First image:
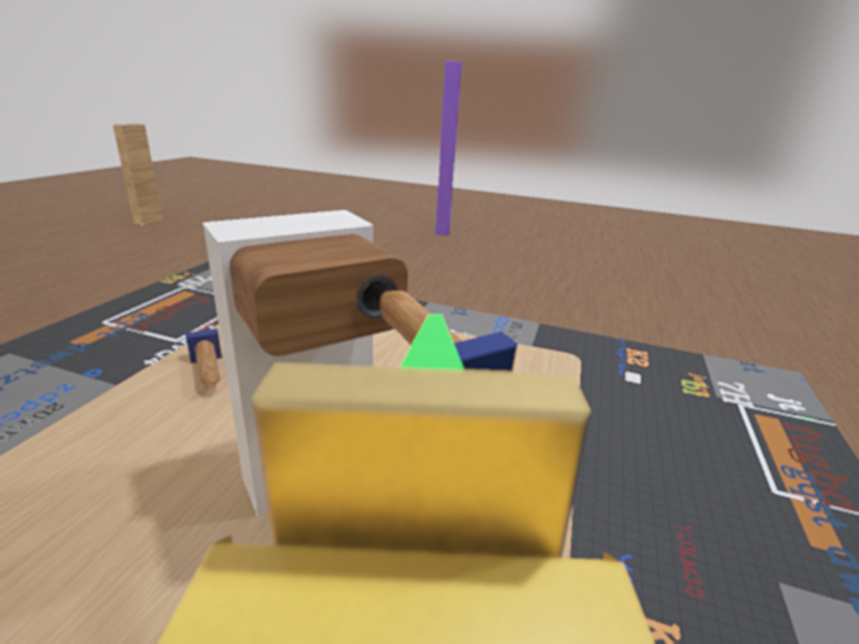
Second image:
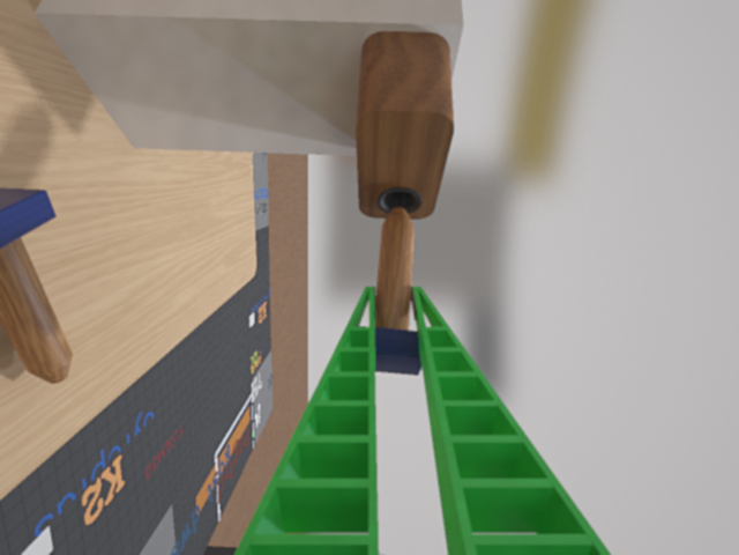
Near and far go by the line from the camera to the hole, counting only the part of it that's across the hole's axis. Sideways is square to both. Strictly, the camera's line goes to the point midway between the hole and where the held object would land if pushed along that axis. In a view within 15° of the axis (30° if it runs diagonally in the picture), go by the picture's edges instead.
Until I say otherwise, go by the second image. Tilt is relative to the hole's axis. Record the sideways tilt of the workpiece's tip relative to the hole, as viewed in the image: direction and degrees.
Right, 2.4°
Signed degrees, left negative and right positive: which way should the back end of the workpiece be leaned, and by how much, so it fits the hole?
+2.4°
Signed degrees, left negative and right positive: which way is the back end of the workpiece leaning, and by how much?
-2.4°
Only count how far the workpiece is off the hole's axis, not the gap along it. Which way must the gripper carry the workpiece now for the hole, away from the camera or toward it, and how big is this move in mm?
Toward the camera, 2.9 mm.
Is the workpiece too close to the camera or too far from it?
Too far
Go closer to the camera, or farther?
Closer.
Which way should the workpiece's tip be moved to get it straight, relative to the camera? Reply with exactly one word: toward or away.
toward
